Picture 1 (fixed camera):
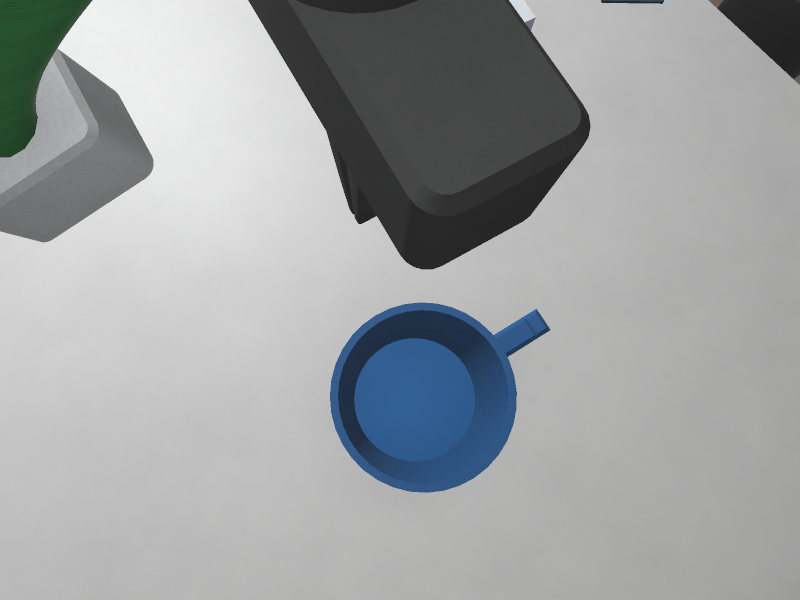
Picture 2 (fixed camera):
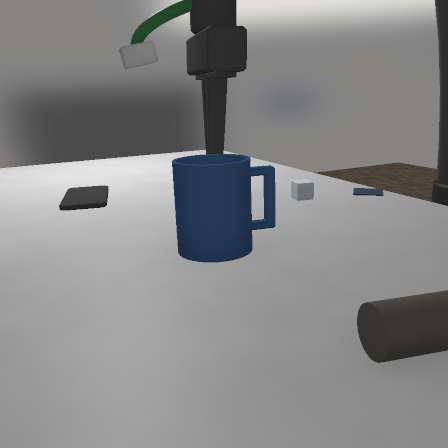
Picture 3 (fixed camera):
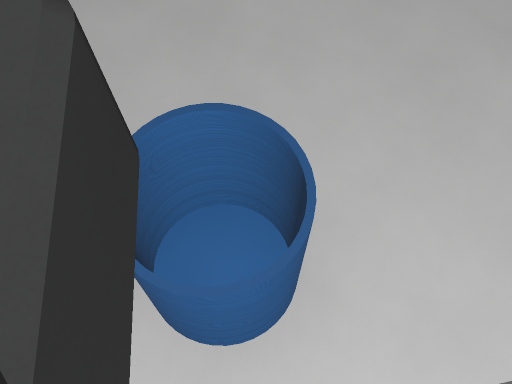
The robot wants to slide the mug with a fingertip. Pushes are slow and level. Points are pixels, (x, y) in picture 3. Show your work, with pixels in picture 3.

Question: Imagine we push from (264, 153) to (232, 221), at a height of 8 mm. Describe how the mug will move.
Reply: Center of mass: (205, 243)
The line of the push goes through the center of mass.
That leaves almost no lever to turn it.
Answer: It slides along with almost no turn.
